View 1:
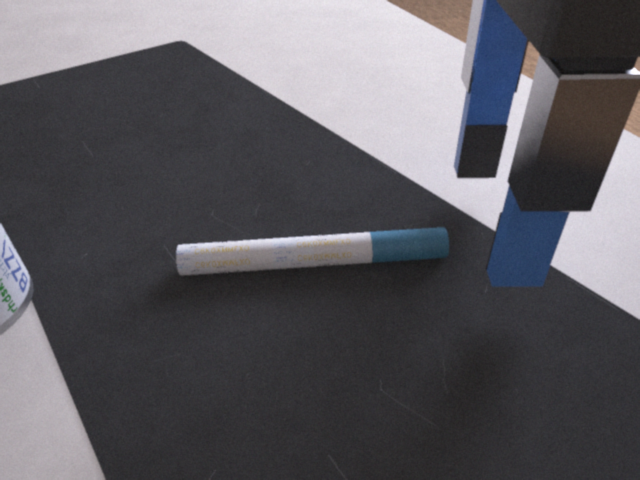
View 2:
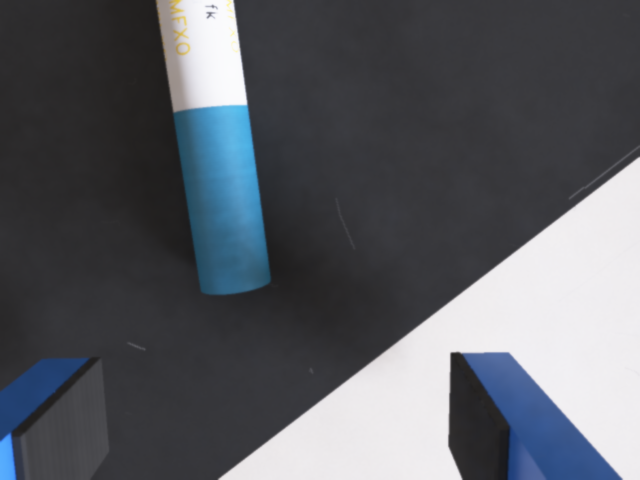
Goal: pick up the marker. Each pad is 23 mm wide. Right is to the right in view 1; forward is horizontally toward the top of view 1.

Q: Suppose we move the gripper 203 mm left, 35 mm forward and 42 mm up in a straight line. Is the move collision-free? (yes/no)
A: yes
